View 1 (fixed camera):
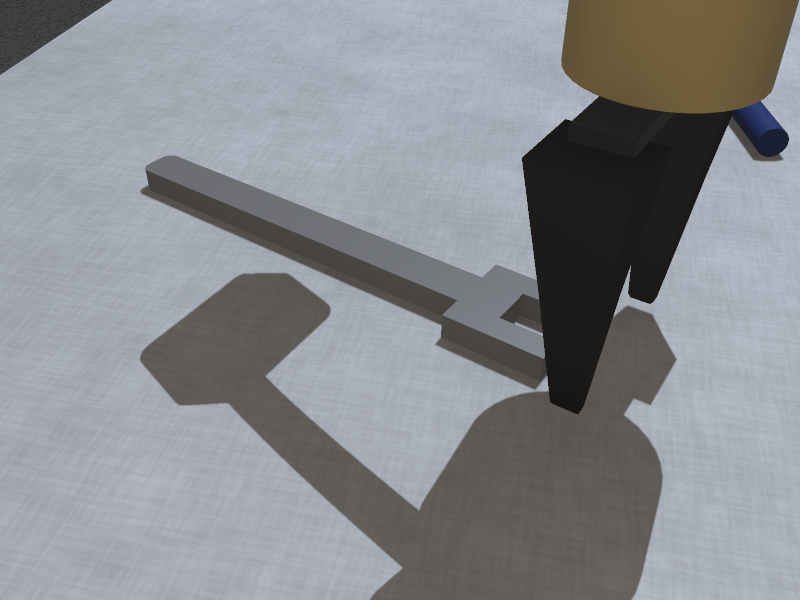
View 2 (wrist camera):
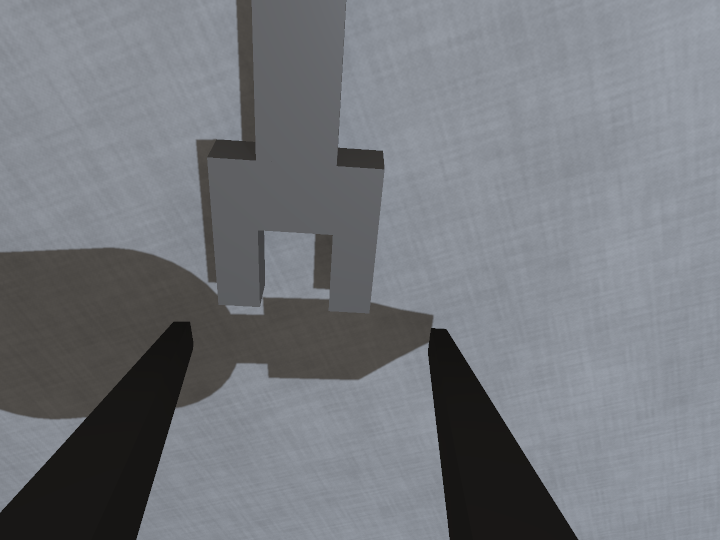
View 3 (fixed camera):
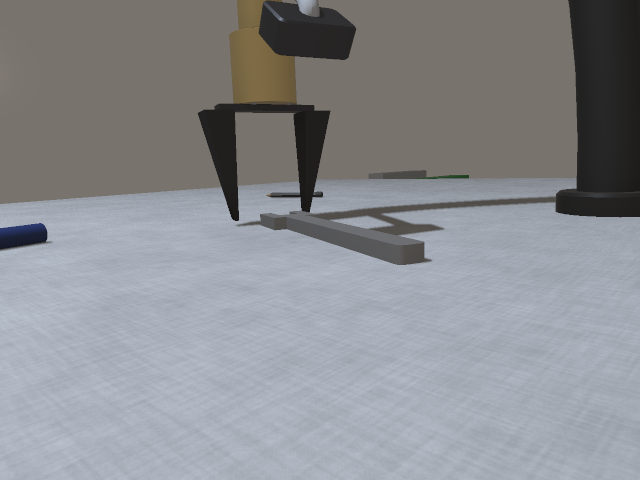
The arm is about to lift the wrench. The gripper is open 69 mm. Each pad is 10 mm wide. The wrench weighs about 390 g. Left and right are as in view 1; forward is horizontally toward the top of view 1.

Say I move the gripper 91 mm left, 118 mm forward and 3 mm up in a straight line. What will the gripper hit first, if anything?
The wrench
